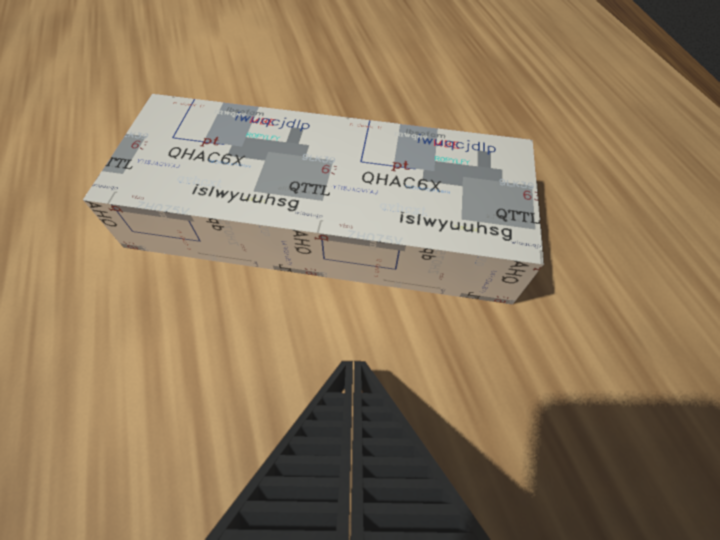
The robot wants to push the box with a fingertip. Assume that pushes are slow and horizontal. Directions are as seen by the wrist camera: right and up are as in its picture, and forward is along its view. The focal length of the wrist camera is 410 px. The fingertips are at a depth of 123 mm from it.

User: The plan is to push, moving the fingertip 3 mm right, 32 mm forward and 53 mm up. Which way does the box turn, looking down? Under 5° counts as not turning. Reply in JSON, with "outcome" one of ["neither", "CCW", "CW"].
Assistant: {"outcome": "CCW"}
